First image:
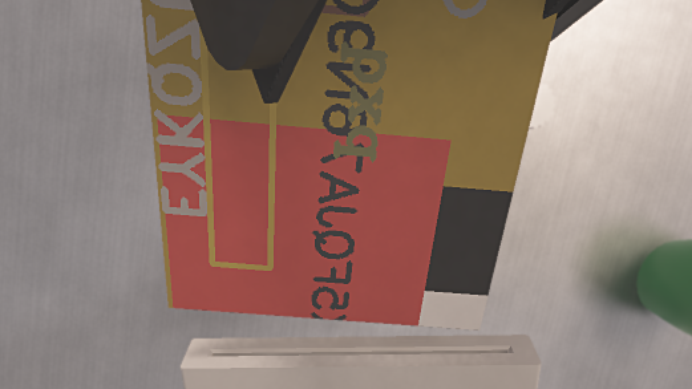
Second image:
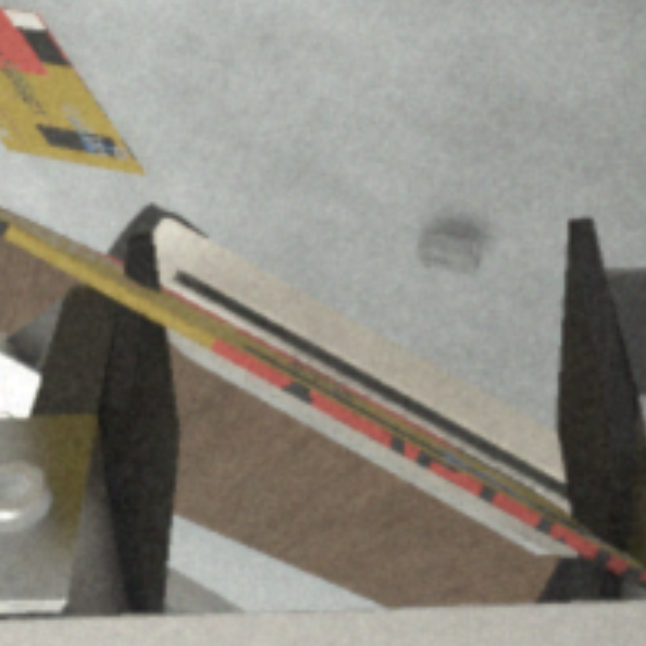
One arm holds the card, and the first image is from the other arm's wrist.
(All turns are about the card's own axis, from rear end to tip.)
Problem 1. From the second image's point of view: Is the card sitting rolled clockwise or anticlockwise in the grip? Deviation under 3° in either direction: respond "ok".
clockwise
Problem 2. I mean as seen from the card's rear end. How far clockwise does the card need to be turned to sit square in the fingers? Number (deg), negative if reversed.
-31
